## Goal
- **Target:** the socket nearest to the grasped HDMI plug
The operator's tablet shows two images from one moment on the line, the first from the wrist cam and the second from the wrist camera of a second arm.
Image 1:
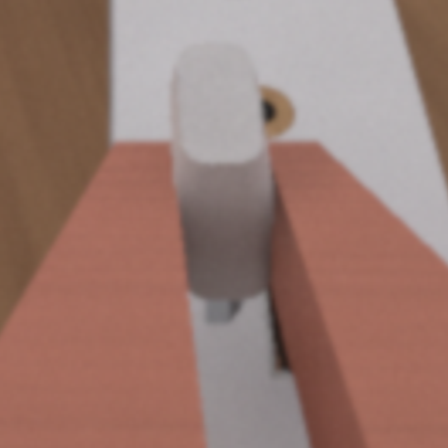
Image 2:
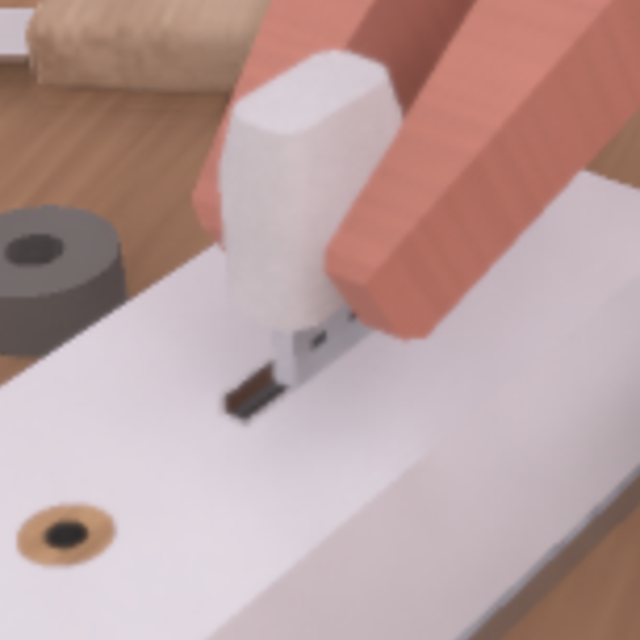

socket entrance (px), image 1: [289, 314]
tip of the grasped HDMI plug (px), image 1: [220, 269]
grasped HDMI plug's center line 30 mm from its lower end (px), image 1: [218, 101]
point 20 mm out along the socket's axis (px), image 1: [300, 213]
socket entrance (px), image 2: [271, 381]
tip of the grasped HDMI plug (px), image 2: [322, 351]
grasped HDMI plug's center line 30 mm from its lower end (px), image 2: [311, 93]
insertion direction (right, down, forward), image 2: [0.01, 0.76, 0.65]
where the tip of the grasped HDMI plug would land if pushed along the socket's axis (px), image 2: [327, 412]
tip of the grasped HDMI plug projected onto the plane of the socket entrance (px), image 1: [218, 306]
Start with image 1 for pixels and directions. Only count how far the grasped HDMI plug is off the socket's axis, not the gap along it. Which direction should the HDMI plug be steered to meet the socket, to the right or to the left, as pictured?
It should be steered to the right.
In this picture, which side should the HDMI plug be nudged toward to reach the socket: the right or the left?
It should be nudged toward the right.
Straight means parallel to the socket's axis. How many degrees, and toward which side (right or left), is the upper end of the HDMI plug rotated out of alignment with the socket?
2° to the left
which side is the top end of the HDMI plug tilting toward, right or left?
left
